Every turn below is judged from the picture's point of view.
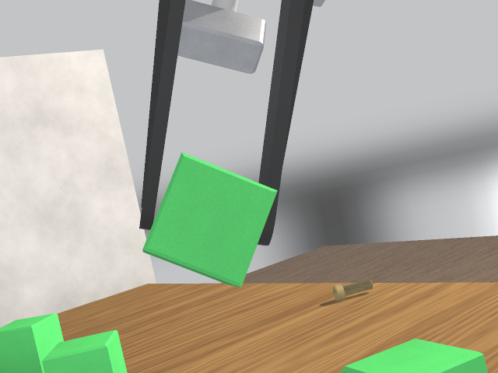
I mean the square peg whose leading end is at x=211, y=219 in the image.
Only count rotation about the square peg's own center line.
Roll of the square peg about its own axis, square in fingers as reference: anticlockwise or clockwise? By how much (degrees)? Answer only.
14° clockwise
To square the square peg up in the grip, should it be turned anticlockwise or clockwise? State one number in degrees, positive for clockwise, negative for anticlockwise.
-14
